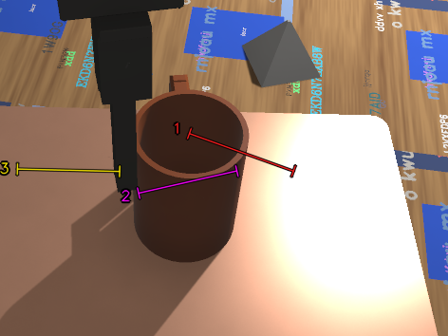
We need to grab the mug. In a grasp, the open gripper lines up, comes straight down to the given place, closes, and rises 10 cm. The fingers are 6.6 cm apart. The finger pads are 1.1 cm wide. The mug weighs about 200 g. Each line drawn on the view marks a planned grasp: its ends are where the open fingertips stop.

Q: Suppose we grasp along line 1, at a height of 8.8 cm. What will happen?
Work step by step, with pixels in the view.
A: Open fingertips: (189, 133) and (293, 171)
Way in: clear.
The fingers overlap it by 0.5 cm from their tips.
Width at the pads: 0.4 cm
Once gripped, the pads press on it head-on.
Weight: about 200 g
Center of mass: (185, 176), 3.7 cm horizontally from the middle of where it's gripped
The pads can hold that.
Answer: It's held firmly, and lifts cleanly.
